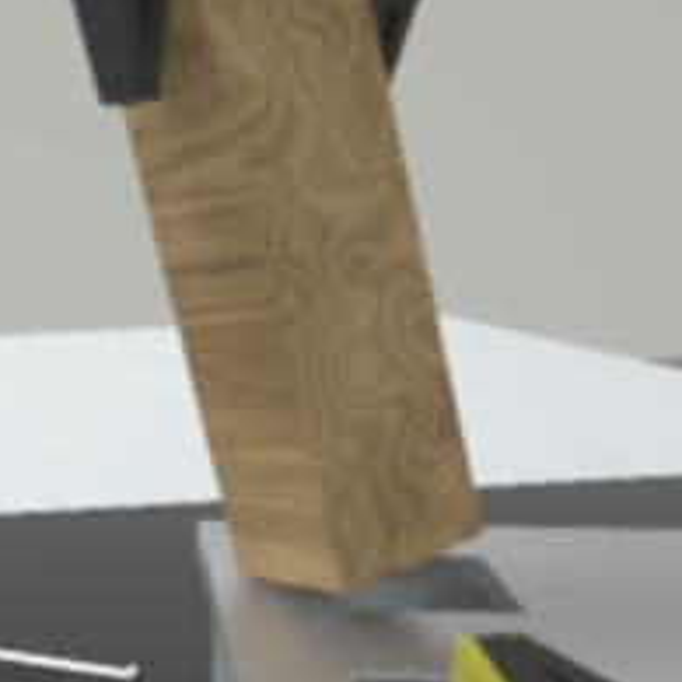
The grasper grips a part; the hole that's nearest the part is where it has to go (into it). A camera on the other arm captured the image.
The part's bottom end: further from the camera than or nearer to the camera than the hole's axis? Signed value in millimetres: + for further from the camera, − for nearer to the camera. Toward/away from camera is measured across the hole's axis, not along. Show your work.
Leading end at [359, 557], hole at [407, 579]
Gap along the axis ≈ 5.0 mm
Pushed straight in, it lands at [356, 588]
Its miss has a component of 12.4 px nearer to the camera
Scale that way ≈ 1.9 px/mm
Offset = 12.4 / 1.9 = 6.5 mm
Final answer: -6.5
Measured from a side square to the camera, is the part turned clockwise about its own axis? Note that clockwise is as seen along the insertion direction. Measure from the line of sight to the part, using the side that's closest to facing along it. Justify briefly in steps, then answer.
Across its leading end, its midline runs from [293, 584] to [421, 530]
Square to the camera, that would run from [278, 574] to [441, 538]
So it's rolled about 35° anticlockwise
Final answer: No
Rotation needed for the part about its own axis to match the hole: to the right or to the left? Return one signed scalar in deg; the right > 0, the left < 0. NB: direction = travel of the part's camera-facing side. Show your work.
Across its leading end, its midline runs from [293, 584] to [421, 530]
Matched to the hole, that would run from [279, 576] to [440, 537]
So it's rolled about 29° to the right
Final answer: -29
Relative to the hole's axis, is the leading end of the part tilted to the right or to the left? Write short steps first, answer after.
Leading end at [359, 557]
50 mm back along its center line: [284, 237]
If it were straight, that would be at [383, 226]
The difference has a component of 97.9 px to the left
At about 7.02 px/mm, that's 97.9 / 7.02 = 13.9 mm
Its rear end leans asin(13.9 / 50) = 16° that way, so its leading end points to the right
Final answer: Right
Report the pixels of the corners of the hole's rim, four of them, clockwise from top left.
[299, 550], [481, 554], [529, 612], [323, 607]
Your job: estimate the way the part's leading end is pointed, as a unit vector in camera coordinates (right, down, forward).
[0.27, 0.94, 0.21]
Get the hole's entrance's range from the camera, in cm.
25.9 cm
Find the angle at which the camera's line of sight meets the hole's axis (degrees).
73
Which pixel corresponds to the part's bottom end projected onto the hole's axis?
[409, 549]
